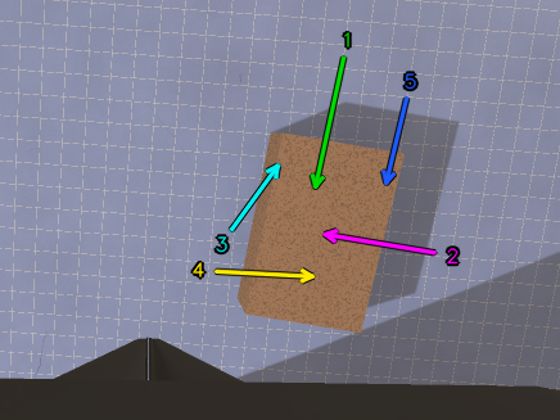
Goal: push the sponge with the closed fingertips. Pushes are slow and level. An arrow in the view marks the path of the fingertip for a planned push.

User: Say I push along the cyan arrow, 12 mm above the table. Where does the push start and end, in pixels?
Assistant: From (231, 229) to (277, 165)

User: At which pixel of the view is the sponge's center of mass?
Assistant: (314, 230)

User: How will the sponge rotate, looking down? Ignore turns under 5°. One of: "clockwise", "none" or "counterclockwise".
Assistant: clockwise
